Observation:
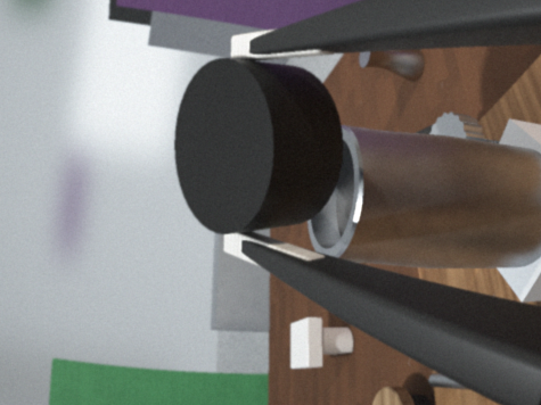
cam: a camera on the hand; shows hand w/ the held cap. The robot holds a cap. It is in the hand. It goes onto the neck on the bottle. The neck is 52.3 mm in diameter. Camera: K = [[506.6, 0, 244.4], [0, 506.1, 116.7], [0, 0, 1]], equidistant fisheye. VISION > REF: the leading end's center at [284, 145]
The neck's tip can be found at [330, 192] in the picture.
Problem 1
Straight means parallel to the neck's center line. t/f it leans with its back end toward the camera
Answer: true
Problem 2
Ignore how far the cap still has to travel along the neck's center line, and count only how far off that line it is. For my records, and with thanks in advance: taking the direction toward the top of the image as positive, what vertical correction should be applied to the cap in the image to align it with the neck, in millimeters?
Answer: -15.5 mm
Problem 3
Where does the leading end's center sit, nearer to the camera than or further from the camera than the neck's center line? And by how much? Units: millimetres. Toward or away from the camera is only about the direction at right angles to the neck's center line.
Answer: Nearer, 3.3 mm
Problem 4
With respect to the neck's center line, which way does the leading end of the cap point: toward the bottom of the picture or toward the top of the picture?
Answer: Up
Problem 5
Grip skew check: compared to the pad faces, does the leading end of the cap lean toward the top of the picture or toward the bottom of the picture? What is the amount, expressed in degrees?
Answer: 0.0 degrees
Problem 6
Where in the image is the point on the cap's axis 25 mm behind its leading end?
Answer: [227, 146]
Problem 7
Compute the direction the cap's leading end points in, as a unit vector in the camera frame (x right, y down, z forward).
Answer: [0.80, 0.02, 0.60]
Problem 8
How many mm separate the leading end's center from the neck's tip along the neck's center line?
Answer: 21.2 mm
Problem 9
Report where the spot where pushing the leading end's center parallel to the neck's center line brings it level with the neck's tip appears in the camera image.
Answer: [338, 152]
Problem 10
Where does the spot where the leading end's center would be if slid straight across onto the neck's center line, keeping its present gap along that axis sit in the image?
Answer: [277, 187]
